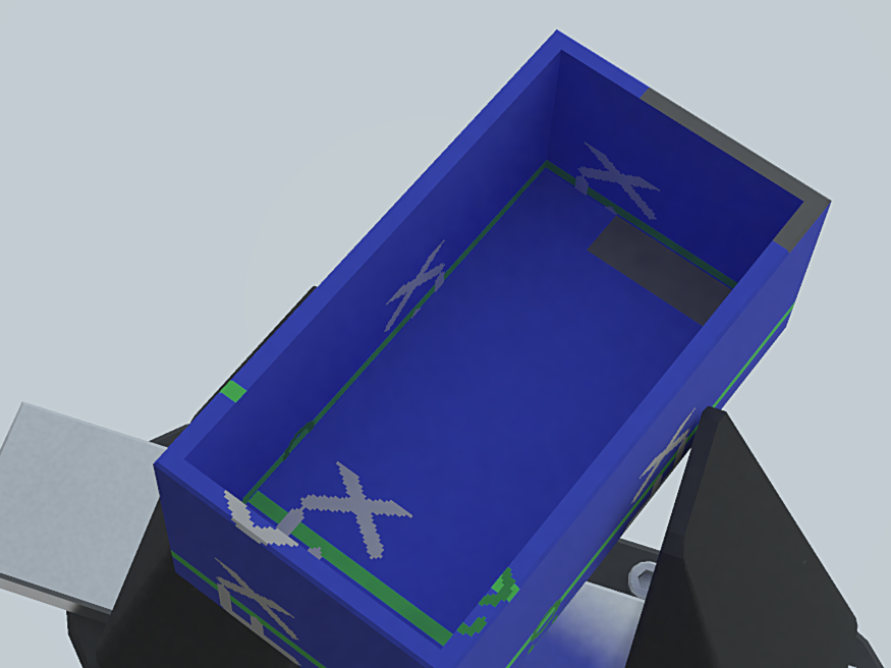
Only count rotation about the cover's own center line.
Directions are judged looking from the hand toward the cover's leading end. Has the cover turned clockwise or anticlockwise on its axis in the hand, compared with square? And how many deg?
anticlockwise, 19°
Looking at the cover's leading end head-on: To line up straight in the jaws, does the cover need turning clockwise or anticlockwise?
anticlockwise
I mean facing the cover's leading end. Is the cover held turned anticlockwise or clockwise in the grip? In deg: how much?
clockwise, 19°
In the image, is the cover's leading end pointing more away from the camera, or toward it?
toward
